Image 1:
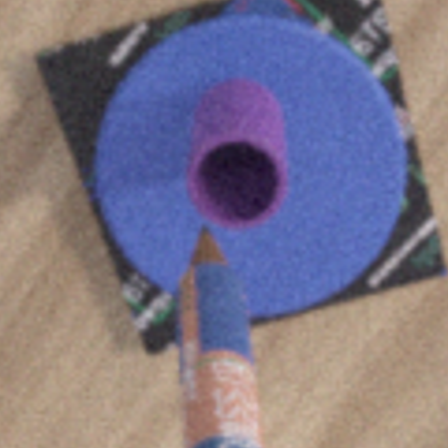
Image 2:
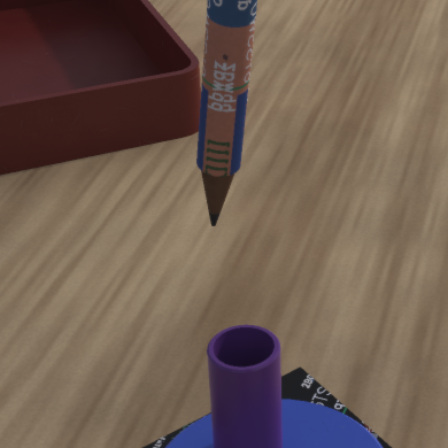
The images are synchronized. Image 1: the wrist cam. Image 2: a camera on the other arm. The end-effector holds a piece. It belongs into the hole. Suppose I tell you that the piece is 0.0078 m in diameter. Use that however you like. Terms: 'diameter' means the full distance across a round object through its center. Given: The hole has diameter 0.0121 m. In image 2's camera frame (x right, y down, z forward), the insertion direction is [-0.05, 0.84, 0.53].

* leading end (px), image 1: (204, 226)
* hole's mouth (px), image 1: (237, 182)
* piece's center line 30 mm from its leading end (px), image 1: (217, 370)
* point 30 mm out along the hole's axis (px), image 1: (235, 261)
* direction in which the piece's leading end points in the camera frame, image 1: [-0.09, -0.61, 0.79]
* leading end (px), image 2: (213, 225)
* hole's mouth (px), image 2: (243, 346)
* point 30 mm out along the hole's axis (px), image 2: (238, 221)
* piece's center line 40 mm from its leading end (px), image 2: (228, 42)
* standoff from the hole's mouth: 27.8 mm
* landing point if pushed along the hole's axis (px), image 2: (220, 340)
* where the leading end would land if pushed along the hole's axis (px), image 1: (210, 157)
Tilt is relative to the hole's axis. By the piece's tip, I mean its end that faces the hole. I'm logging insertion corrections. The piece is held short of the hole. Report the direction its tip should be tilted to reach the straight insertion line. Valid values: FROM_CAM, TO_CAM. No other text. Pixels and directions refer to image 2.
TO_CAM
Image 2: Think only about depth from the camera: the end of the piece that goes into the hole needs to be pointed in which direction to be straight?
Toward the camera
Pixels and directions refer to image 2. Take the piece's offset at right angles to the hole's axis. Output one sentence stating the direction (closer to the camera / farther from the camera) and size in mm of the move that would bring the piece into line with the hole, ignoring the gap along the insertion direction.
Move it 2.5 mm closer to the camera.
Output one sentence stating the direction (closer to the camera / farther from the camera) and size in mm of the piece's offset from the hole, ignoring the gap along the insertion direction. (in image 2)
The piece is 2.5 mm farther from the camera.
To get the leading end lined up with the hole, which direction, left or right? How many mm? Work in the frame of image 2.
right, 4.6 mm
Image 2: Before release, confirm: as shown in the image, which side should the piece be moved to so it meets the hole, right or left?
Right
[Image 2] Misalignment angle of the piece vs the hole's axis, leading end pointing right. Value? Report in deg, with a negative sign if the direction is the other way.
-6.2
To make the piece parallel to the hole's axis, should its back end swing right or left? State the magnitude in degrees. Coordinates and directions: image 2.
left, 6.2°
